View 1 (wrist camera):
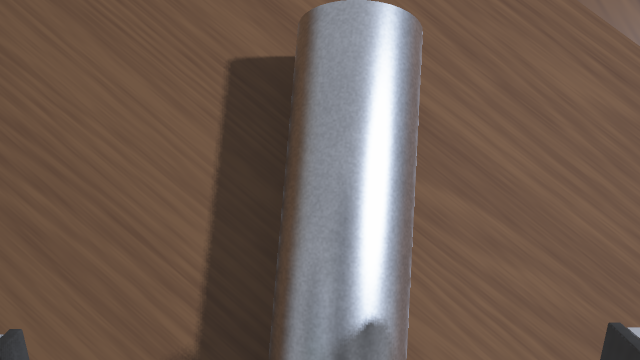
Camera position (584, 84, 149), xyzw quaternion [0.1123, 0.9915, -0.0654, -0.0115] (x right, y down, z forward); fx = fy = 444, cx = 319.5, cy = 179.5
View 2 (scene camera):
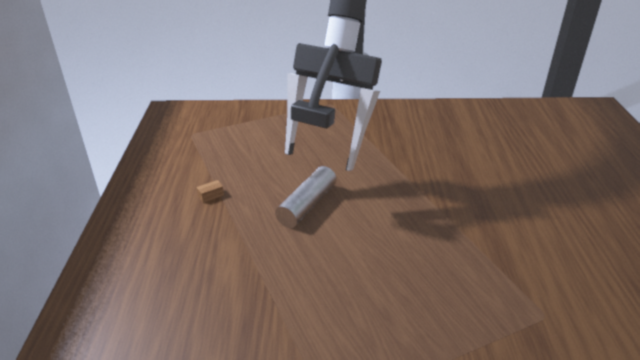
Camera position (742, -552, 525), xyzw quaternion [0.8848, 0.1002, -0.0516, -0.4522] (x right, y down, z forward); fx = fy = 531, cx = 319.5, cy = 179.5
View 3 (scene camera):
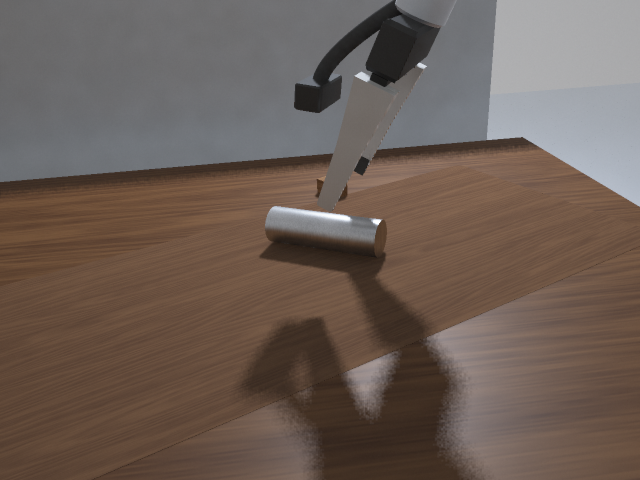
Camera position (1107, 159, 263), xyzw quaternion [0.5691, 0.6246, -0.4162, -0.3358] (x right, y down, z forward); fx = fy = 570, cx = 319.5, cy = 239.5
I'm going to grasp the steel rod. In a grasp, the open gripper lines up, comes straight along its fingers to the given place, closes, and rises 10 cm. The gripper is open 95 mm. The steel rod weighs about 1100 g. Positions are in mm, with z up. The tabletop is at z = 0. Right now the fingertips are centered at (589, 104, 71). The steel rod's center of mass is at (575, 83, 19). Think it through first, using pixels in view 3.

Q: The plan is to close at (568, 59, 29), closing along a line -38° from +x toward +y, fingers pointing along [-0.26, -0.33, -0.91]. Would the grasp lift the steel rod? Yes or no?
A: Open fingertips: (267, 234) and (334, 205)
Their height above the table: 29 mm
Way in: clear.
The fingers overlap it by 13 mm from their tips.
They meet a corner or a slope.
That's too steep for friction to hold.
Answer: No
